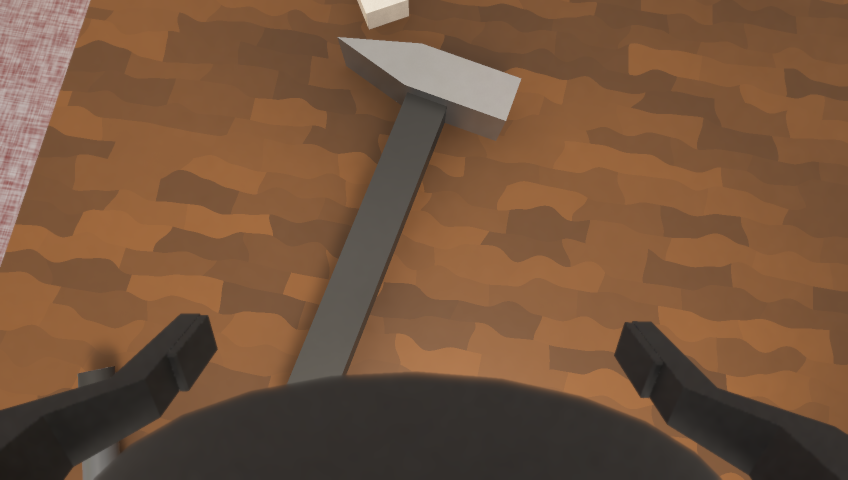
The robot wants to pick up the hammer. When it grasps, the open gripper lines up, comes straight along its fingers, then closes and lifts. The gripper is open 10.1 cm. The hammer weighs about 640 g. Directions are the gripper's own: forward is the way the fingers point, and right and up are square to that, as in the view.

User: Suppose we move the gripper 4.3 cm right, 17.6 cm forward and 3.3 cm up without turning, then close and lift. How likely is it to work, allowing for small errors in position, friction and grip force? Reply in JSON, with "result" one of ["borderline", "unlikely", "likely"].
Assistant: {"result": "unlikely"}

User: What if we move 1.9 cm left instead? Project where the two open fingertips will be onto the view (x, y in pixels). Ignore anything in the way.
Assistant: (135, 330) and (541, 337)

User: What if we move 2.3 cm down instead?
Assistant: (232, 397) and (597, 402)
